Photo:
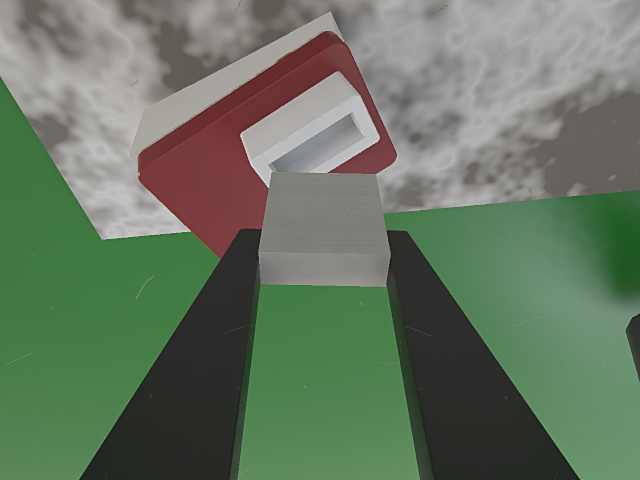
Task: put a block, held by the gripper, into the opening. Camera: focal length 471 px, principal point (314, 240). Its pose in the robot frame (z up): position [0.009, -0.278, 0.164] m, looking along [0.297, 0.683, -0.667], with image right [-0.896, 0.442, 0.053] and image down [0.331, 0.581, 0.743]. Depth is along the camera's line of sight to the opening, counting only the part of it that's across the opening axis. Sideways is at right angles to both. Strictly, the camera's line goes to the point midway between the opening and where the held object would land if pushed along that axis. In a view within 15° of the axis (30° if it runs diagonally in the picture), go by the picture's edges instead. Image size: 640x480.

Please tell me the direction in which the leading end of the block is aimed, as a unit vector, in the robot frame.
[0.02, 0.19, -0.98]

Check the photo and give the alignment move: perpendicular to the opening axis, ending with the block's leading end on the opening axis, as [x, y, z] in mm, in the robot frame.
[-3.7, -0.7, -1.0]

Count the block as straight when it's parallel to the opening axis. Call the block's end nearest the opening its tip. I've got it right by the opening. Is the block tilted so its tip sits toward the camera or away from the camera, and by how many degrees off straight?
Tip away from the camera, 11°

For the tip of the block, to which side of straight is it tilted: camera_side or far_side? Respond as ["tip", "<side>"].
["tip", "far_side"]

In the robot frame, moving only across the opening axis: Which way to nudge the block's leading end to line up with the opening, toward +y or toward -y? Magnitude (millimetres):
-y, 0.7 mm

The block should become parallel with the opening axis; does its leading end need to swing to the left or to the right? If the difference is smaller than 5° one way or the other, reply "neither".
Left

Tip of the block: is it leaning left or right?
Right.

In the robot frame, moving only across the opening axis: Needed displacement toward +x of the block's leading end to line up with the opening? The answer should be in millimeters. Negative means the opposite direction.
-3.7

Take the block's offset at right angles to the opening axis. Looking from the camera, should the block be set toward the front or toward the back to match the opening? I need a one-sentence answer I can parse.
It should be set toward the front.

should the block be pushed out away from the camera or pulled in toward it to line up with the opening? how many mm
pulled in toward the camera, 0.9 mm

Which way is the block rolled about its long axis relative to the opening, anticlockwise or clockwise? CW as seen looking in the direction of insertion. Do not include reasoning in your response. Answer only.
Clockwise

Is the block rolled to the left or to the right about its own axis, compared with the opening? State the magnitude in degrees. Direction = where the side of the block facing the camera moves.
Right, 29°

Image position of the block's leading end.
(323, 187)

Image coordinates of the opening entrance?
(317, 151)

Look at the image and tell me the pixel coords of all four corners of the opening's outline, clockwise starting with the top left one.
(267, 164), (352, 111), (365, 137), (284, 187)

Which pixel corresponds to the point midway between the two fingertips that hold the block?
(323, 239)

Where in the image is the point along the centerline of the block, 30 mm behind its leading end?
(323, 253)

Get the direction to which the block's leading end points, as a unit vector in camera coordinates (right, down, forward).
[0.01, -0.61, 0.79]

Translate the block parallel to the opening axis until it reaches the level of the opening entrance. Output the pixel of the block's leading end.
(307, 158)

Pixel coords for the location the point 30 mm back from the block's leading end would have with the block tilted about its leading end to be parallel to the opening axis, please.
(359, 255)
